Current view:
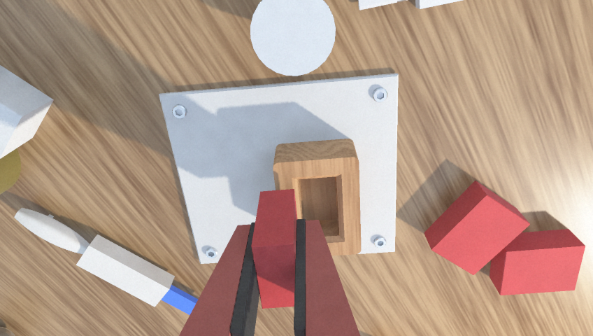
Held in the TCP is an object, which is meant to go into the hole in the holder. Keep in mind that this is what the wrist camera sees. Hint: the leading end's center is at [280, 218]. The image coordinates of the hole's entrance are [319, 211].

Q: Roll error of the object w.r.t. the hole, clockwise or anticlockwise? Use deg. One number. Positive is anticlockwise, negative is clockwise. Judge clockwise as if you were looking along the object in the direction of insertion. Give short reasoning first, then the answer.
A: Across its leading end, its midline runs from [264, 219] to [297, 217]
Matched to the hole, that would run from [264, 219] to [297, 217]
So it's rolled about 0°
=> 0

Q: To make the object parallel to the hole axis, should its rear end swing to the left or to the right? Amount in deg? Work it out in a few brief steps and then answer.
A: Leading end at [280, 218]
20 mm back along its center line: [278, 262]
If it were straight, that would be at [277, 262]
The difference has a component of 1.0 px to the right
At about 3.96 px/mm, that's 1.0 / 3.96 = 0.3 mm
Its rear end leans asin(0.3 / 20) = 1° that way, so its leading end points to the left
=> 1° left

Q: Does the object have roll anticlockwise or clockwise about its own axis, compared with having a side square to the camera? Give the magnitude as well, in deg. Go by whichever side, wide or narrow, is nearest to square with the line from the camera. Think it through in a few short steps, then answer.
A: Across its leading end, its midline runs from [264, 219] to [297, 217]
Square to the camera, that would run from [264, 217] to [297, 219]
So it's rolled about 9° anticlockwise
=> 9° anticlockwise

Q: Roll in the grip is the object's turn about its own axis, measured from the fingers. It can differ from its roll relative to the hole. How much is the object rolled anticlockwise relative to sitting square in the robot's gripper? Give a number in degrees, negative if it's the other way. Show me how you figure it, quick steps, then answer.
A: Across its leading end, its midline runs from [264, 219] to [297, 217]
Square in the fingers, that would run from [264, 219] to [297, 217]
So it's rolled about 0°
=> 0

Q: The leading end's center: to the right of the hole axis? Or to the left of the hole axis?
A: left

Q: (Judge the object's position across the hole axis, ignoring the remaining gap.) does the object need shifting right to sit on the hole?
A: yes
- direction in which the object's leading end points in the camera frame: [0.00, -0.44, 0.90]
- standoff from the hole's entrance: 3.5 mm
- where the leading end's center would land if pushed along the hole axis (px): [281, 211]
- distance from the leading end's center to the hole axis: 11.4 mm
